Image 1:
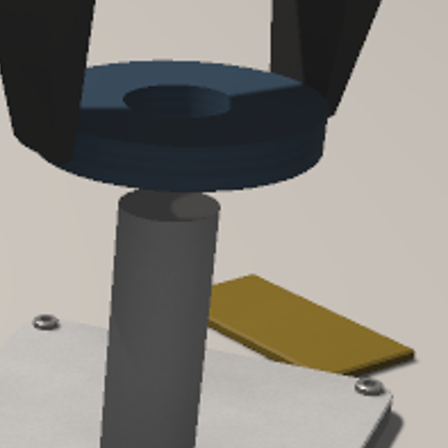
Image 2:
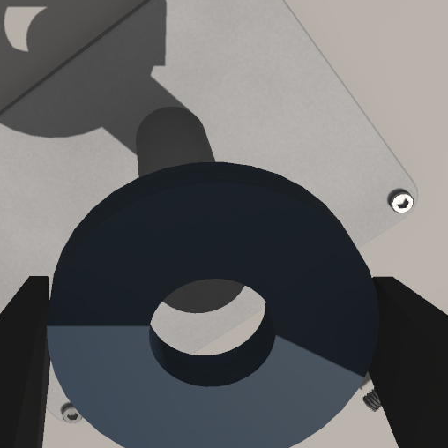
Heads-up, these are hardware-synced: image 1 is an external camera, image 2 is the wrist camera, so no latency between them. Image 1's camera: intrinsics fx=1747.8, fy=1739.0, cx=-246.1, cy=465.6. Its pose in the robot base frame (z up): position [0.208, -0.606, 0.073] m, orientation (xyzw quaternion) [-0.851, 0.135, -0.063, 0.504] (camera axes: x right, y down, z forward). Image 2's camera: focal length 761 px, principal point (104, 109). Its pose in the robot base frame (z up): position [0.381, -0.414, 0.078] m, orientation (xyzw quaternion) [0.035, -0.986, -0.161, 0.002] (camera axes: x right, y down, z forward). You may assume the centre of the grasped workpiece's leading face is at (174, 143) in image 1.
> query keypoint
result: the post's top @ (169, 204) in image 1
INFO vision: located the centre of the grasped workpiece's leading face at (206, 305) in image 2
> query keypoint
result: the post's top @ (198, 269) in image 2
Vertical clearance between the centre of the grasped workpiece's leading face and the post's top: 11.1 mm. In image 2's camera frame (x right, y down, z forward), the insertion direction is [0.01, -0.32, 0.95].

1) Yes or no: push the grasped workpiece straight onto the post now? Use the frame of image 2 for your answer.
Yes. It's lined up and straight, so guide it straight on.

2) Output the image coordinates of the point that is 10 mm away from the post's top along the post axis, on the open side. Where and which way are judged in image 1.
(174, 149)

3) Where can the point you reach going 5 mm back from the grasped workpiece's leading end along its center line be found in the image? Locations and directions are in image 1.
(177, 115)

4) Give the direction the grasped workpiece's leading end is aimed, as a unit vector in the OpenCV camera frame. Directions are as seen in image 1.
[0.03, 0.87, 0.48]

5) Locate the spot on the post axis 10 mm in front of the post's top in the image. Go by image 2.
(205, 301)

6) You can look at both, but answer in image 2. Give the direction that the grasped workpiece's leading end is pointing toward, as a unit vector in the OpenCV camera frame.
[0.01, -0.32, 0.95]

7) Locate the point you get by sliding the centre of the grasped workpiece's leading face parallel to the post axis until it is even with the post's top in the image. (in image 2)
(198, 268)

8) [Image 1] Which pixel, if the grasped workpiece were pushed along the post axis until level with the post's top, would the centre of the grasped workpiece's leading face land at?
(169, 204)
